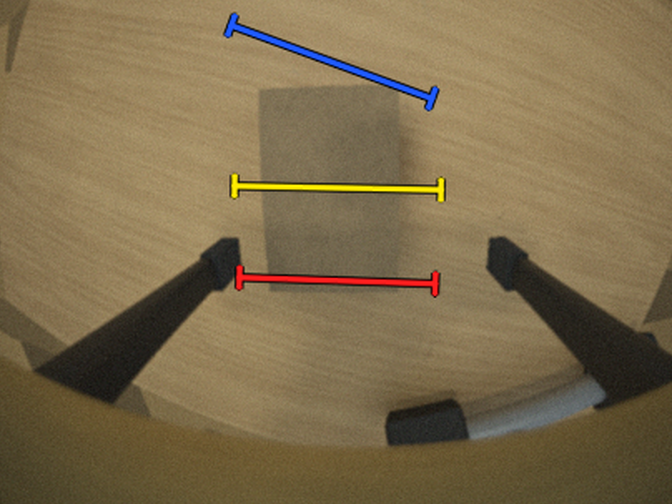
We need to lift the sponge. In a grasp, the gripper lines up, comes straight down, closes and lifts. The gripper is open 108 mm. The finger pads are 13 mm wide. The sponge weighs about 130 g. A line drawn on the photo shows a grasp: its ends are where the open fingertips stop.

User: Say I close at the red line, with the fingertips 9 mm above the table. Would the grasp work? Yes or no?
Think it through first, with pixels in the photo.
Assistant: Open fingertips: [239, 277] and [435, 283]
Way in: clear.
The fingers overlap it by 18 mm from their tips.
Width at the pads: 62 mm
Once gripped, the pads press on it head-on.
Weight: about 130 g
Center of mass: [331, 189], 48 mm horizontally from the middle of where it's gripped
The pads can hold that.
Answer: Yes
